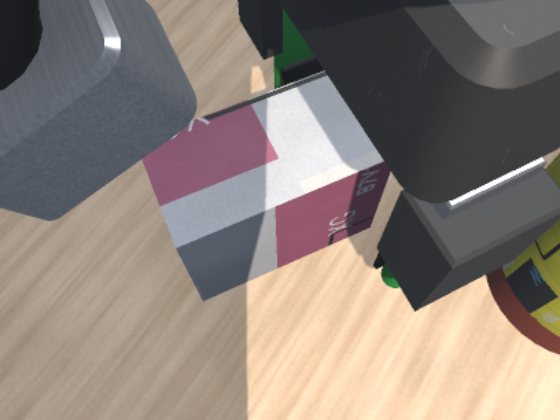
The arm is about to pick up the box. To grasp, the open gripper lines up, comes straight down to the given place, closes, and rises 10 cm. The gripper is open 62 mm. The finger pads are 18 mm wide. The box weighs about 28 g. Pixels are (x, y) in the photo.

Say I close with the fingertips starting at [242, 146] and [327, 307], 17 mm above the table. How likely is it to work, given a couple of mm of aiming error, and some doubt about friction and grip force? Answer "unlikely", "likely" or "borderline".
likely
